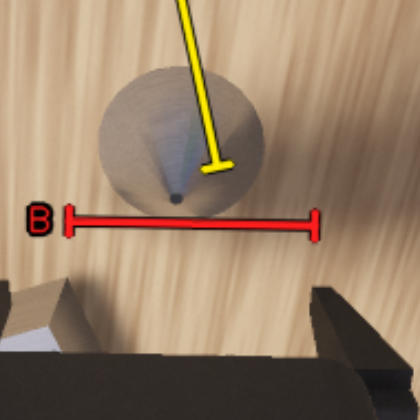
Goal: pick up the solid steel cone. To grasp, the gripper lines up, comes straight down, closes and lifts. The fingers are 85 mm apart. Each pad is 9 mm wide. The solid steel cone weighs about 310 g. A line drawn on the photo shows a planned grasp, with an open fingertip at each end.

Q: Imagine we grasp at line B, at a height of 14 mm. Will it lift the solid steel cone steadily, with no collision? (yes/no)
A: no
